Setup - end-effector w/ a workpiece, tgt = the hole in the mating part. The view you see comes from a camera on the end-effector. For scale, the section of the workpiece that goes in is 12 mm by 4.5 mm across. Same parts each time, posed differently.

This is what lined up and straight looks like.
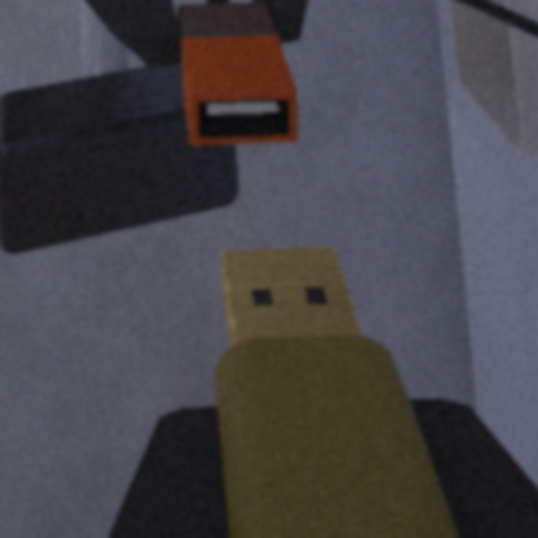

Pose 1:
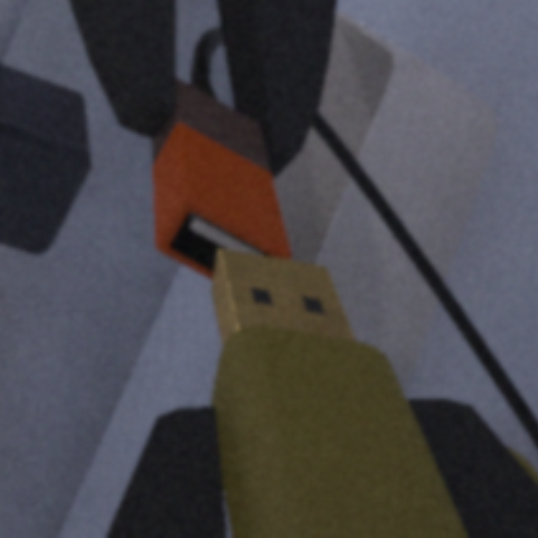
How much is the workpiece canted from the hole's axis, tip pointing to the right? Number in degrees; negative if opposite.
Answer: -3.9
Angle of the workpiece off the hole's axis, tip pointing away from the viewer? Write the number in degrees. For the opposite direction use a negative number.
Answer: 4.1
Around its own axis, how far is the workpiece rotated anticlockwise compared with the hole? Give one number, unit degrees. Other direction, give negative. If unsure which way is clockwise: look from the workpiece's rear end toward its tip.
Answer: 17.5
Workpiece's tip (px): [269, 277]
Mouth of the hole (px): [224, 254]

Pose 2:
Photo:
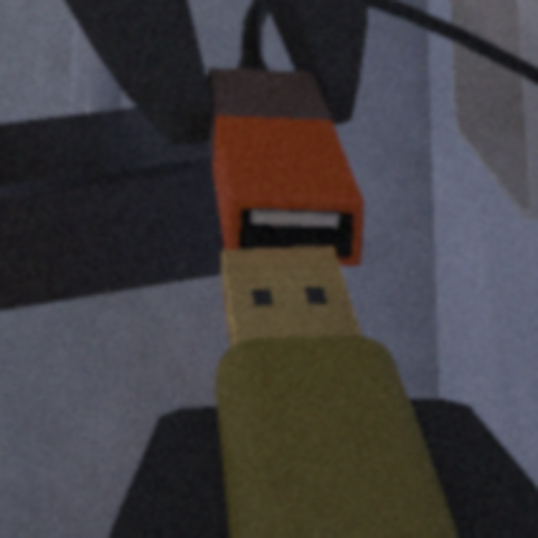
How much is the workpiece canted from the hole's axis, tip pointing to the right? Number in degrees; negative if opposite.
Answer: 0.0
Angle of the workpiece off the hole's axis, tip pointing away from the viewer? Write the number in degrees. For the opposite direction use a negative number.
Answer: 0.0
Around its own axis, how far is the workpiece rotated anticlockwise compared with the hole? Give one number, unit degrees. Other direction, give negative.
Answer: 4.3
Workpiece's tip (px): [277, 267]
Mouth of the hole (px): [296, 232]

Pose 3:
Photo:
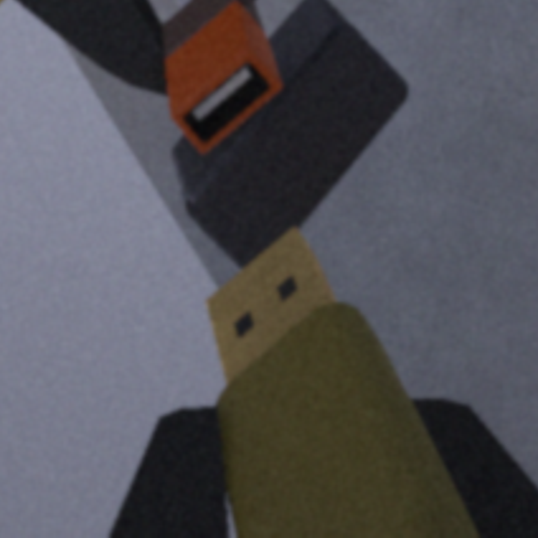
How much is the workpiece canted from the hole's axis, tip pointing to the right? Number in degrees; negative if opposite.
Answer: -7.0
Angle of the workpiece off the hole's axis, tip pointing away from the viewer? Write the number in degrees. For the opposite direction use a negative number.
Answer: 3.9
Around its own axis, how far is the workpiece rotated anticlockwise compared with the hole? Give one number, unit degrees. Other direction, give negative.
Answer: -7.2
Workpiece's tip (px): [261, 278]
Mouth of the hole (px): [226, 102]

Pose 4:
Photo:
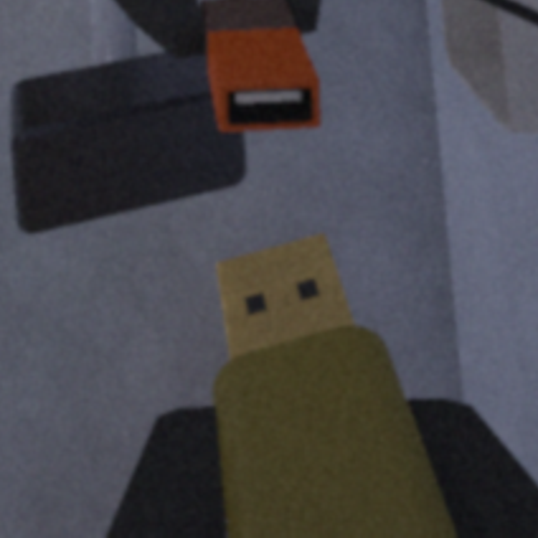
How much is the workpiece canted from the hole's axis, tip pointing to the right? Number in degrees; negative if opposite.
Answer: 0.0
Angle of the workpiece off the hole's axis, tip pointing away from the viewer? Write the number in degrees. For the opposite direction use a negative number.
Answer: 0.0
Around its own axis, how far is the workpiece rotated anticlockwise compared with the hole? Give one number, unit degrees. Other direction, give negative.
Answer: 13.0
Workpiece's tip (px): [274, 265]
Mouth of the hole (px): [270, 106]

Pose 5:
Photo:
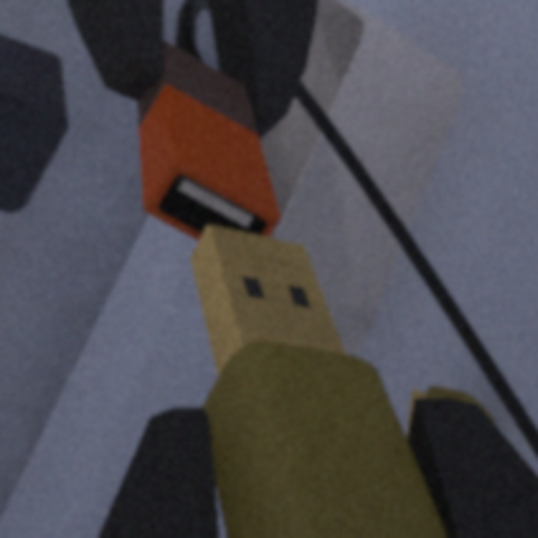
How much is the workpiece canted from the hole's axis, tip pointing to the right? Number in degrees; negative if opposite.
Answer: -6.0
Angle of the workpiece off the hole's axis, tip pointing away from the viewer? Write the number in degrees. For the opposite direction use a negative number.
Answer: -10.6
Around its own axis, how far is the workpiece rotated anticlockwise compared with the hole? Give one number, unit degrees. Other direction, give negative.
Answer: 6.6
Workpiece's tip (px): [247, 250]
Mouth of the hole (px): [212, 215]

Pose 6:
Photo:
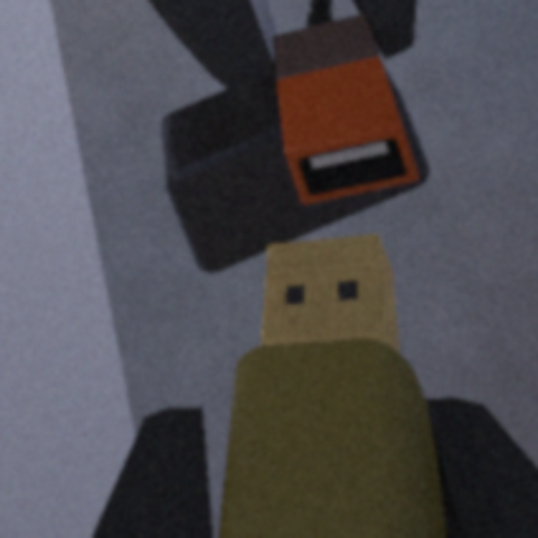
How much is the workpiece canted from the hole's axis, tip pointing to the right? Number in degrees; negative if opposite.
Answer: 8.3
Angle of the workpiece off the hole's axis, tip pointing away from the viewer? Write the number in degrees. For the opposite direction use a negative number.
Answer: -2.5
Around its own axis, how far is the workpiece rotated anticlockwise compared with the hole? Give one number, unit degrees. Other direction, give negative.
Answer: 2.7
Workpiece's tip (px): [329, 256]
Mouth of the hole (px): [352, 167]

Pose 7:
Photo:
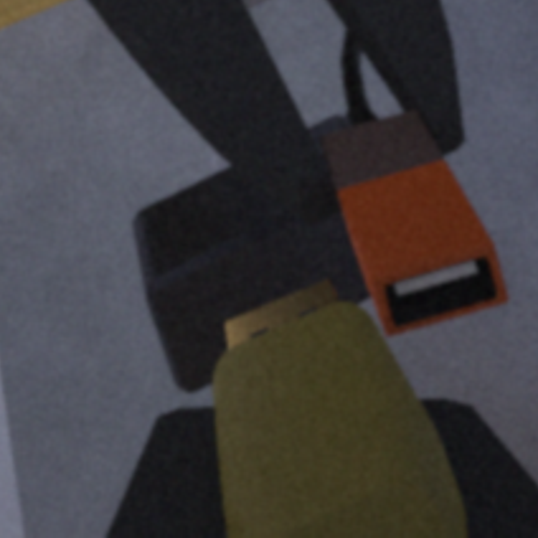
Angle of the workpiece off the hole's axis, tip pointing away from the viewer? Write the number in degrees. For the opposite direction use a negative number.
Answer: 24.0
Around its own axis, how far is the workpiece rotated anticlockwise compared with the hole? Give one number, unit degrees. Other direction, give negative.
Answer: 3.0
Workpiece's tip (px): [285, 325]
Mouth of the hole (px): [440, 291]
